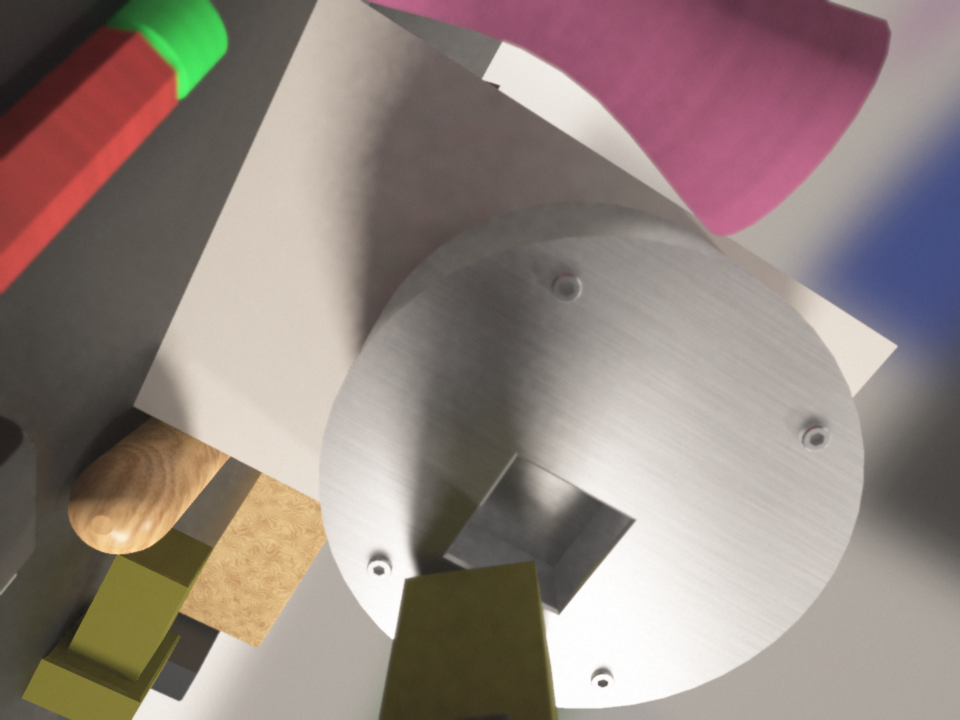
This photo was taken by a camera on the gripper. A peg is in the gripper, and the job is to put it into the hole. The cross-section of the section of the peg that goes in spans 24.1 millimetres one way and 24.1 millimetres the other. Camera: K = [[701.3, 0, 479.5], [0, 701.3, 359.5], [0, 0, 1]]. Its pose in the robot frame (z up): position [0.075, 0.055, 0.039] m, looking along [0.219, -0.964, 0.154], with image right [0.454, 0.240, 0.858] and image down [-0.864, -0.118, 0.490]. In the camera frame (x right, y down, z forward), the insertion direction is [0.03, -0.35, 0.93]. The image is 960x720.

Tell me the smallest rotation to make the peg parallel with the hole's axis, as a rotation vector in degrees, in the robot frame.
[0, 0, 3]
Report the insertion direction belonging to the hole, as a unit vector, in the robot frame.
[0.53, -0.85, 0.00]
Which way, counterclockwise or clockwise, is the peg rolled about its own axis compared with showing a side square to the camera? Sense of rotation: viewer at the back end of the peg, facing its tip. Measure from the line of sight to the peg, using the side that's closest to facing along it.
counterclockwise
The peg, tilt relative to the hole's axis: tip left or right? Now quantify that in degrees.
1° left
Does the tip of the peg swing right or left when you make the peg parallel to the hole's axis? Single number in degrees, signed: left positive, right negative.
-1
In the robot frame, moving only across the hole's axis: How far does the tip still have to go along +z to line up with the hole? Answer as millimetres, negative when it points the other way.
0.6
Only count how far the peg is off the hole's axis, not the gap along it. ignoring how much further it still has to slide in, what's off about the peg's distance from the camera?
it's too far
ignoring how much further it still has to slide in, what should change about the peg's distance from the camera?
make it closer
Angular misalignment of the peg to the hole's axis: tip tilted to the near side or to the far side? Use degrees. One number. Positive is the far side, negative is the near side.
2
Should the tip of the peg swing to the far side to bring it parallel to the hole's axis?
no
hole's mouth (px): (538, 538)
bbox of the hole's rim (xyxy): [447, 457, 632, 612]
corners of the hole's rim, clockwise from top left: (517, 457), (632, 520), (558, 612), (447, 555)
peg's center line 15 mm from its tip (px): (479, 681)
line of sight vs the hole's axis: 35°
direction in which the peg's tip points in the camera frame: [0.01, -0.32, 0.95]
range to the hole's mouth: 13.3 cm
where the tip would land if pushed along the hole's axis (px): (480, 611)
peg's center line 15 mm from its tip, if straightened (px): (476, 683)
